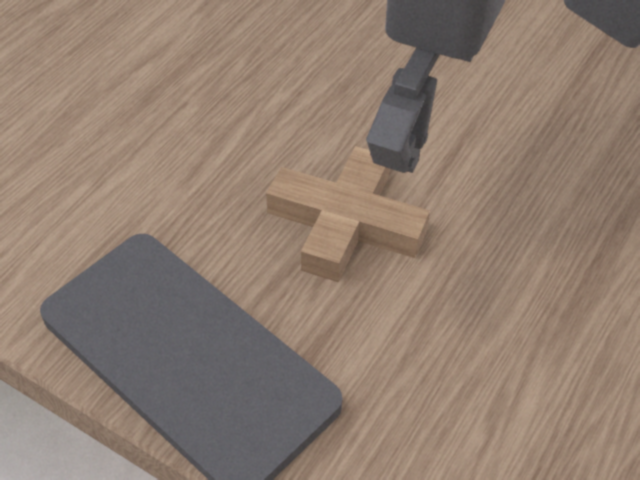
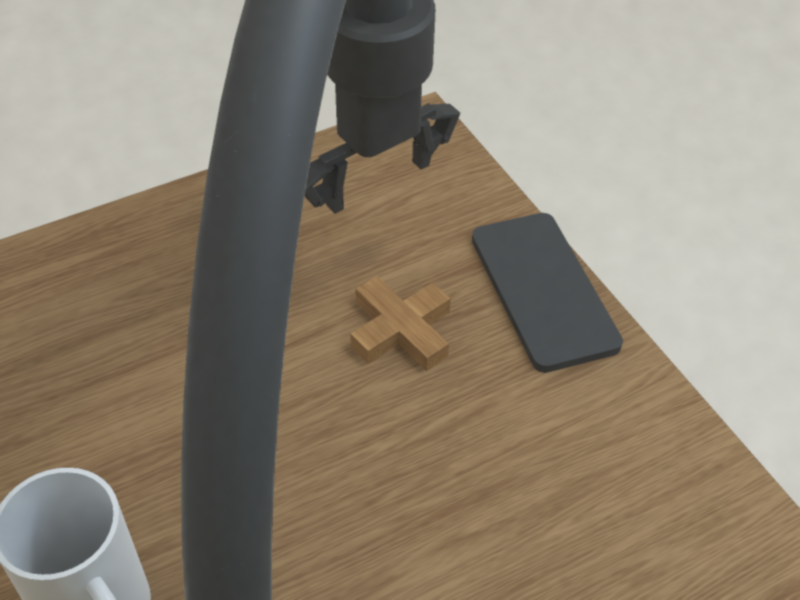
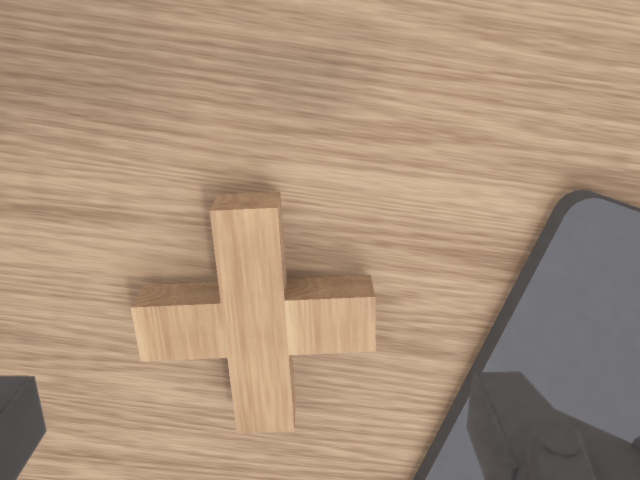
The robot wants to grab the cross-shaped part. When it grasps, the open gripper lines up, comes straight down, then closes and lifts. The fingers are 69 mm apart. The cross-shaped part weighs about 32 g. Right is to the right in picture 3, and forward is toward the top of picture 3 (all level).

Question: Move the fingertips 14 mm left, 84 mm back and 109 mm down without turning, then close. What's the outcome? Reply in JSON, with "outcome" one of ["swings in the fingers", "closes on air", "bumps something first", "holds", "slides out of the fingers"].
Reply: {"outcome": "holds"}
